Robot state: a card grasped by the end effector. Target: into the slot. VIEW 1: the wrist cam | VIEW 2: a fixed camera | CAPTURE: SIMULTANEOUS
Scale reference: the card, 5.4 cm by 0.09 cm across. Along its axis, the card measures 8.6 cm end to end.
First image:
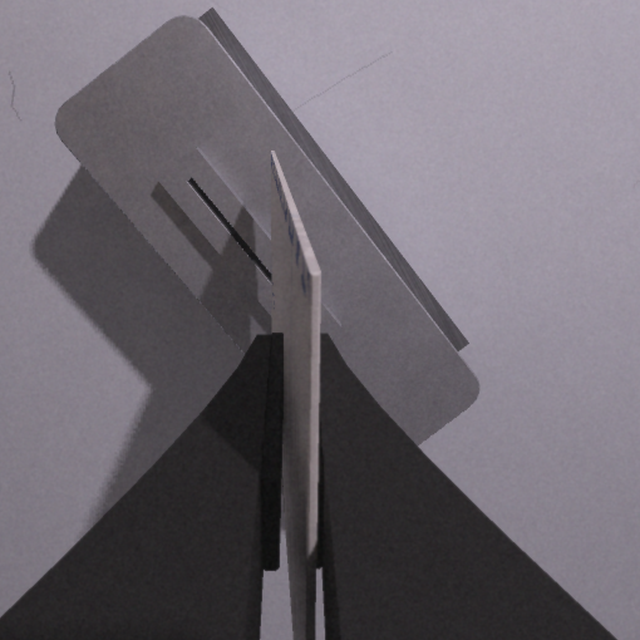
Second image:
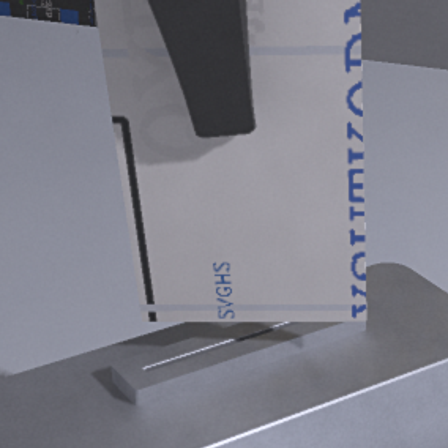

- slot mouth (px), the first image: (253, 256)
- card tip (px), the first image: (273, 253)
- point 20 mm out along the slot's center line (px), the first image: (247, 278)
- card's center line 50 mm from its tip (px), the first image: (285, 352)
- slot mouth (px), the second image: (244, 338)
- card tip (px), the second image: (254, 321)
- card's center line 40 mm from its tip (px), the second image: (241, 170)
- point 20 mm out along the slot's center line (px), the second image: (244, 266)
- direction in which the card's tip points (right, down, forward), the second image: [0.03, 0.80, 0.60]
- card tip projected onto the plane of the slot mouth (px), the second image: (253, 350)
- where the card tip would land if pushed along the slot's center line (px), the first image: (273, 246)
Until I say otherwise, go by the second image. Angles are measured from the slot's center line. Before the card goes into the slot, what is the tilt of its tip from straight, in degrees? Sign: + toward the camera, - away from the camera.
-3°
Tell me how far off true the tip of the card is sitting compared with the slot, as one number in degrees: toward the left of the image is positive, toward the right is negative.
-4°
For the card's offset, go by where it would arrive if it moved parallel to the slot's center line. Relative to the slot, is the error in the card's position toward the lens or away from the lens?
Toward the lens
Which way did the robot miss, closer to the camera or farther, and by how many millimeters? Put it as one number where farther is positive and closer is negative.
-6.0 mm
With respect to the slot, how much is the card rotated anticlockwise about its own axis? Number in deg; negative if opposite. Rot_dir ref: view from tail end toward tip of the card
-38
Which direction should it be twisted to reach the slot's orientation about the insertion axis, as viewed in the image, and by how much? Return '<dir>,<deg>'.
counterclockwise,38
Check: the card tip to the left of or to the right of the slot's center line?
right
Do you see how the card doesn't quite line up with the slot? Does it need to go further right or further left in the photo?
It needs to go further left.
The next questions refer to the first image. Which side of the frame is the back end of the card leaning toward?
Right
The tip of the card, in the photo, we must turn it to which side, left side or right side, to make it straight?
right
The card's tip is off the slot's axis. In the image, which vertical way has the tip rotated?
Up
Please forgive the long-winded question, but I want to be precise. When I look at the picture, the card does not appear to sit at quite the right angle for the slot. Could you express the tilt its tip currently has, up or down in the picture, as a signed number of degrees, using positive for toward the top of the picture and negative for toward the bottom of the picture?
+4°
